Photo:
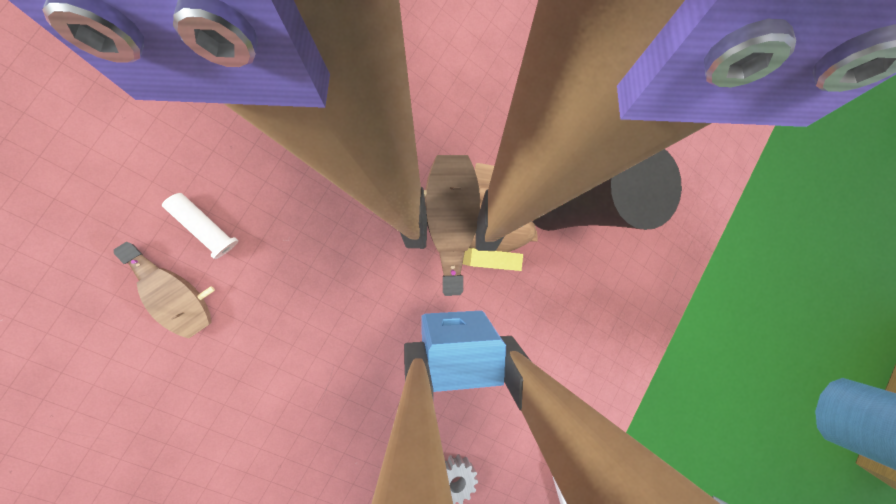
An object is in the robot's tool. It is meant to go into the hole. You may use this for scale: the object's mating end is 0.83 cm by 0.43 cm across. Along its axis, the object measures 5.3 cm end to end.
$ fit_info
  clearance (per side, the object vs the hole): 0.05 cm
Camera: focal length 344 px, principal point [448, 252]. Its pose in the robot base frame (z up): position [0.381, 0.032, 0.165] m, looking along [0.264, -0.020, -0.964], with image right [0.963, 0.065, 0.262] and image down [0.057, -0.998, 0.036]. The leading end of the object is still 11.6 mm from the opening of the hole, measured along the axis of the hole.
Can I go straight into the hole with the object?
Yes. It's lined up and straight, so slide it straight in.
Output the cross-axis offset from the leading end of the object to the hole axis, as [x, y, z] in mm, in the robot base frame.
[0.2, -0.1, 0.4]
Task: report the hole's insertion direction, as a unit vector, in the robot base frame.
[0.11, -0.98, -0.18]
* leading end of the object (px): [452, 294]
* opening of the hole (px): [452, 321]
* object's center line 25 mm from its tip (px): [452, 231]
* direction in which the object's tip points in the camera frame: [0.00, 0.97, 0.23]
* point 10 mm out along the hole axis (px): [452, 298]
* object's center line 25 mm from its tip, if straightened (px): [452, 231]
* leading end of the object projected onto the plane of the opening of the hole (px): [451, 321]
